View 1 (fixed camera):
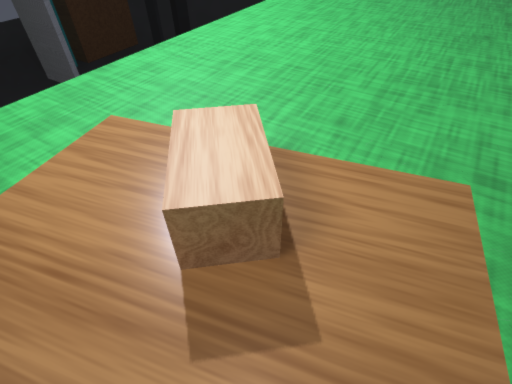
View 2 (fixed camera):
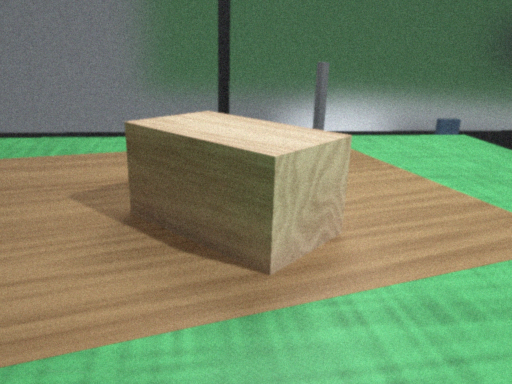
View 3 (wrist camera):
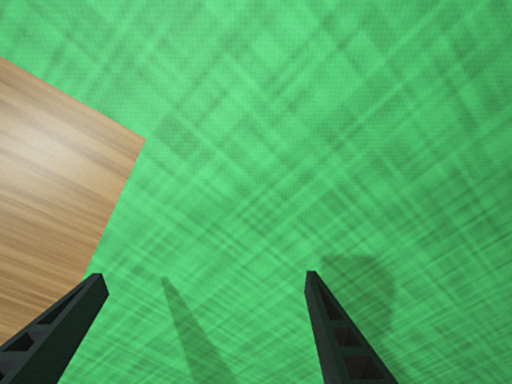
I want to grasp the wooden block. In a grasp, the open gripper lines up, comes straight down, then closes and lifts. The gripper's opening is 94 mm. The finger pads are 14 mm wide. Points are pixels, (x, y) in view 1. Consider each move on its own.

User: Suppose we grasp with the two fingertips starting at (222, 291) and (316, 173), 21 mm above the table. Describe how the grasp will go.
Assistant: It slips out as the fingers close.

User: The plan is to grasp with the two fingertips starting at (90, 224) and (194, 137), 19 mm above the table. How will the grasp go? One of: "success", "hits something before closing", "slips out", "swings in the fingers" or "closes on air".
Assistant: slips out

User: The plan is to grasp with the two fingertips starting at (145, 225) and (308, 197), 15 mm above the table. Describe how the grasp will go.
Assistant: It's held firmly, and lifts cleanly.
